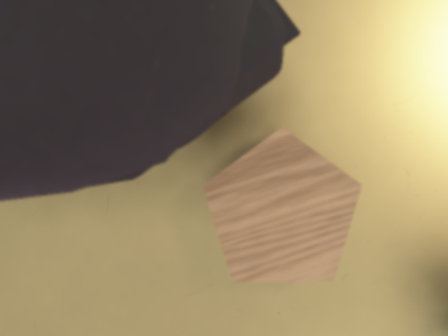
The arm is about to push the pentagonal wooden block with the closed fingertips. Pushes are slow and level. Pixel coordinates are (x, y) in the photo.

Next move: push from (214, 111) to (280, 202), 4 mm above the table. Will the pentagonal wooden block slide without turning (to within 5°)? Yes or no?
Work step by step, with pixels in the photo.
In the photo, it goes mostly down.
The center of mass is at (282, 207).
The push's line passes through the center of mass.
Pushing down, through the center of mass, slides it with almost no turn.
Answer: Yes
